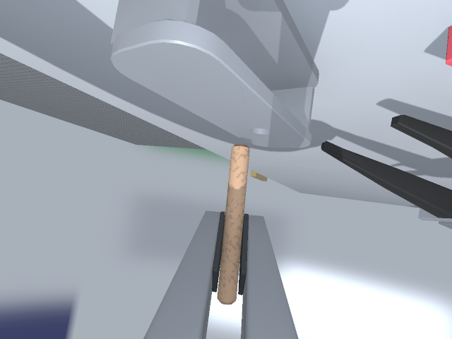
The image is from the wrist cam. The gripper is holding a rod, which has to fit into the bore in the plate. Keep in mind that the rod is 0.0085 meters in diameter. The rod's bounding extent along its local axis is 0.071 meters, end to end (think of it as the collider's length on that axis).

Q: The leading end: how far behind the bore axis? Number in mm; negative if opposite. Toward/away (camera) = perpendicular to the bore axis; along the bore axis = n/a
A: 13
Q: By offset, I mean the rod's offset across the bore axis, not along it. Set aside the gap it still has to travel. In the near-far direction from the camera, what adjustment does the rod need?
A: Move it nearer the camera.
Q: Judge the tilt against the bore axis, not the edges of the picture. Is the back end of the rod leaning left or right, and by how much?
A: Right, 3°
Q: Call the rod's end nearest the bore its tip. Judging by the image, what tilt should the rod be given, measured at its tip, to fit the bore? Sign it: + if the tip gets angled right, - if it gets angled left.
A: 3°
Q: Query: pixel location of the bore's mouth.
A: (260,131)
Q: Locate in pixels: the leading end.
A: (241,145)
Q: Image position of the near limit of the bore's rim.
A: (261,128)
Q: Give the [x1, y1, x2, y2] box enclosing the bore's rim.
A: [250, 128, 271, 134]
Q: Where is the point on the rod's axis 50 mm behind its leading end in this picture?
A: (230,253)
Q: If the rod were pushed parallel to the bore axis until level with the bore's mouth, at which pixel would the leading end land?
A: (242,136)
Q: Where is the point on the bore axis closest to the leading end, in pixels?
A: (259,141)
